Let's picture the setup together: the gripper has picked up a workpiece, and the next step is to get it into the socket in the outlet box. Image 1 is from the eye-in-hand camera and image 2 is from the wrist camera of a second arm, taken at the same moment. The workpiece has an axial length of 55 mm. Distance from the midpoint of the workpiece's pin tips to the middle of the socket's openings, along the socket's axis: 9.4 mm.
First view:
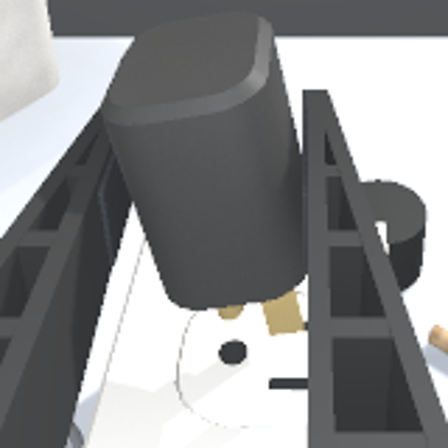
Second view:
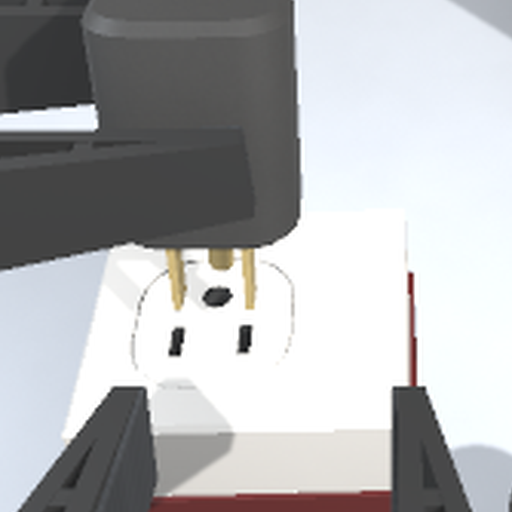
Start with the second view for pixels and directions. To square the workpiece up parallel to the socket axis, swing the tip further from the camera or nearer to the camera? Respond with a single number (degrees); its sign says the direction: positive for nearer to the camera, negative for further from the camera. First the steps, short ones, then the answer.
If it were straight, the workpiece would be seen about 44° from end-on
It's seen about 54° from end-on
Its tail end leans 54 - 44 = 10° further from the camera, so its tip points nearer to the camera
=> -10

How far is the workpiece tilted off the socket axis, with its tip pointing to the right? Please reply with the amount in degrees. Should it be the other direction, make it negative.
-6

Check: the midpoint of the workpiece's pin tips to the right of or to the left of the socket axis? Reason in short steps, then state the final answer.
Tip at (218, 284), socket at (214, 319)
Gap along the axis ≈ 9.4 mm
Pushed straight in, it lands at (227, 318)
Its miss has a component of 12.9 px to the right
Scale that way ≈ 5.35 px/mm
Offset = 12.9 / 5.35 = 2.4 mm
=> Right
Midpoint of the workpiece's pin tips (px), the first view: (261, 308)
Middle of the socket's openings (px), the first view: (263, 353)
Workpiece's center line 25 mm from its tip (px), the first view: (231, 204)
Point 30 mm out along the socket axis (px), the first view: (259, 237)
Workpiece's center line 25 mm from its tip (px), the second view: (206, 165)
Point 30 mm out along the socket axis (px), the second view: (184, 203)
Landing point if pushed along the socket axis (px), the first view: (263, 342)
